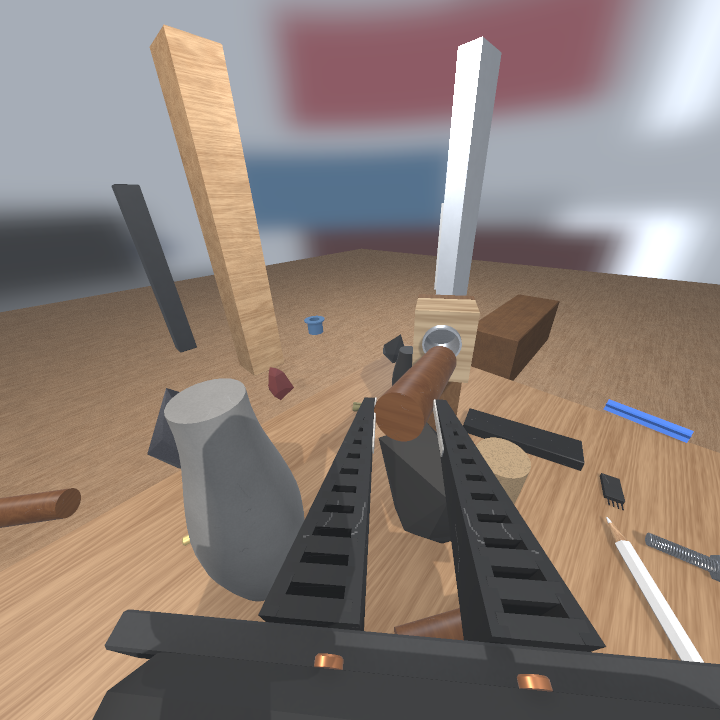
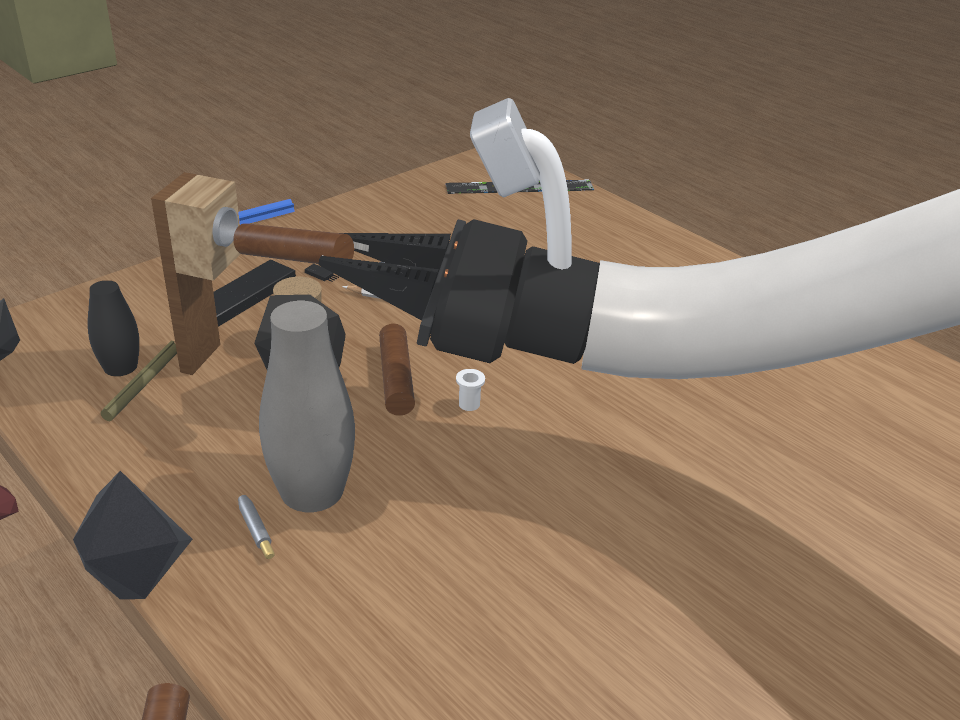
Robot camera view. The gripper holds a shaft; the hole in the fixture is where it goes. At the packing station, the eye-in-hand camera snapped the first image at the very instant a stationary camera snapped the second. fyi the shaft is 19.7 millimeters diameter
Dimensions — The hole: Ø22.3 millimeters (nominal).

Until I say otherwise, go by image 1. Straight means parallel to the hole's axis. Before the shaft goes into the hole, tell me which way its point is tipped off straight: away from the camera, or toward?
Away
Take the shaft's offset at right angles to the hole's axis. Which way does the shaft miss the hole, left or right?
left
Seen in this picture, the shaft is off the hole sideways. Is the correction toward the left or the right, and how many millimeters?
Toward the right, 1.0 mm
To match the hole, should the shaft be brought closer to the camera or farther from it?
Closer
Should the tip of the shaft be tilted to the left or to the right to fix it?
The tip should be tilted to the left.
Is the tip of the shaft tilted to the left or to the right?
The tip is tilted to the right.
